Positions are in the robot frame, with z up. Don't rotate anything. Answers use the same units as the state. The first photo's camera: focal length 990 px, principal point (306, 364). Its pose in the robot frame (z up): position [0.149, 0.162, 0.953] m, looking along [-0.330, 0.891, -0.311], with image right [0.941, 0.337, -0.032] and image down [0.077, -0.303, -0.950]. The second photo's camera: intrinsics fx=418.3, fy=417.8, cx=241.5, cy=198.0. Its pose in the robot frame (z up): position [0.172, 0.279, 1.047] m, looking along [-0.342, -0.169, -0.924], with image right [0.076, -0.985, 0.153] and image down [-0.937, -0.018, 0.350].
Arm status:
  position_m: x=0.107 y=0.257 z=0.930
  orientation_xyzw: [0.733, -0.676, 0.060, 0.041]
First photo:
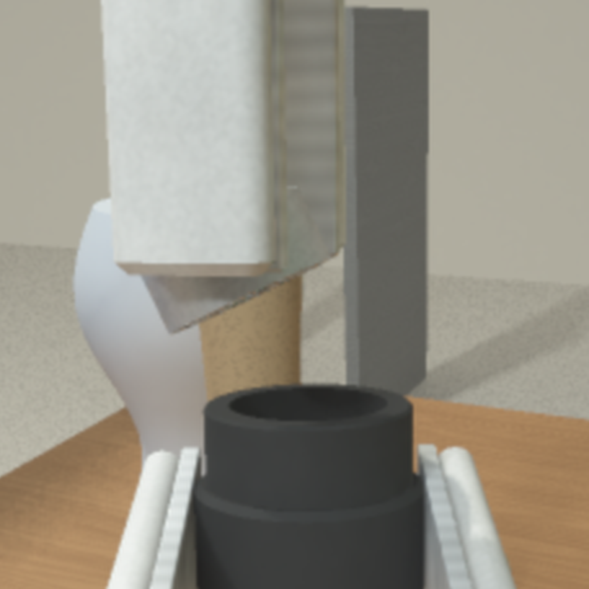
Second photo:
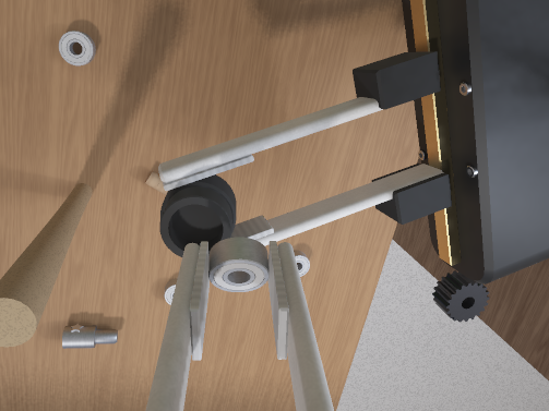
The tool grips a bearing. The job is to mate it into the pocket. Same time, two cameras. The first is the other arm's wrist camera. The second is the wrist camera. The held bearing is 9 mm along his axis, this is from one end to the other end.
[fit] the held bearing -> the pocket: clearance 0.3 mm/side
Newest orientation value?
[0.733, -0.676, 0.060, 0.041]
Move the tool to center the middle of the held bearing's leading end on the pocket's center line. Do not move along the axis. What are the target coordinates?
x=0.108 y=0.272 z=0.928
